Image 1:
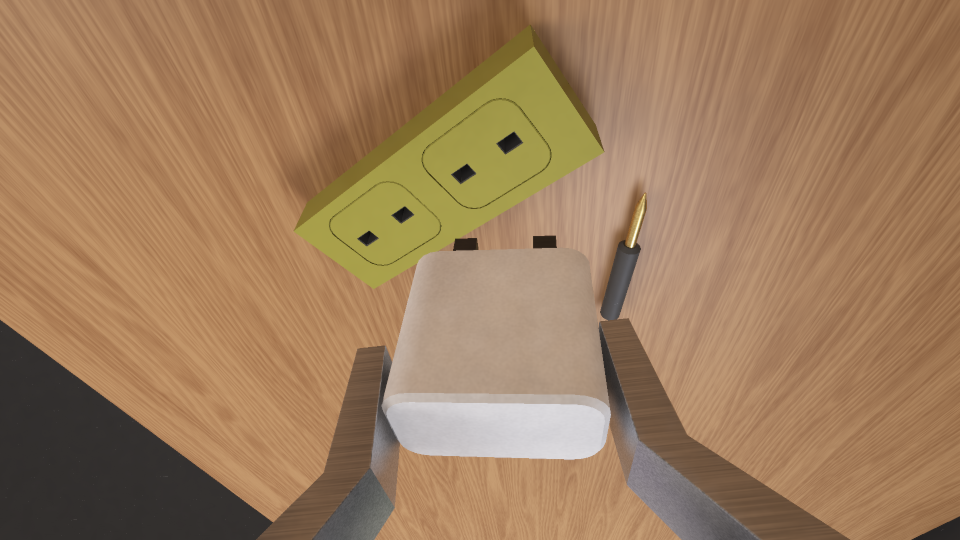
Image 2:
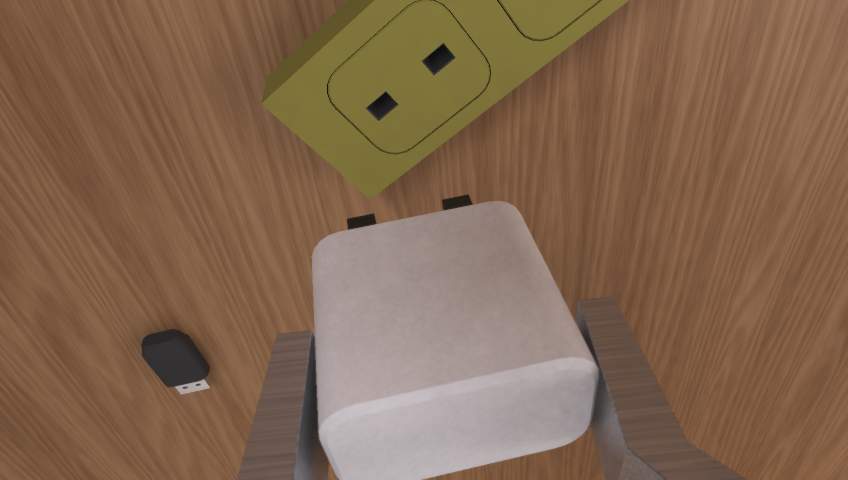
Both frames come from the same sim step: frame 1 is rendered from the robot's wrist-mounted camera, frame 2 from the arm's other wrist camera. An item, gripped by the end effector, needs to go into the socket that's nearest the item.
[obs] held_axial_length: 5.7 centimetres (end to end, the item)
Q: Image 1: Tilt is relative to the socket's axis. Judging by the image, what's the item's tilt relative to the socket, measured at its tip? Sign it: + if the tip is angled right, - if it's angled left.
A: 3.0°
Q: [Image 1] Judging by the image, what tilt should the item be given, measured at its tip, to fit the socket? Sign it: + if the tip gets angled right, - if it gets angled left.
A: -3.0°
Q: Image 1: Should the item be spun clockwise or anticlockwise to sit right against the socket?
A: anticlockwise
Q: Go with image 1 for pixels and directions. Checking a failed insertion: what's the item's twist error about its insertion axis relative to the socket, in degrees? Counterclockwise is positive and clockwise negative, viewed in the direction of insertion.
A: -32.2°
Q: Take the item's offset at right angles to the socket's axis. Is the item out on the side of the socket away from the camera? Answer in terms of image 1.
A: No
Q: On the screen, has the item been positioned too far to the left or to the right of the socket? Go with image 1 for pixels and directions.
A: It has been positioned too far to the right.
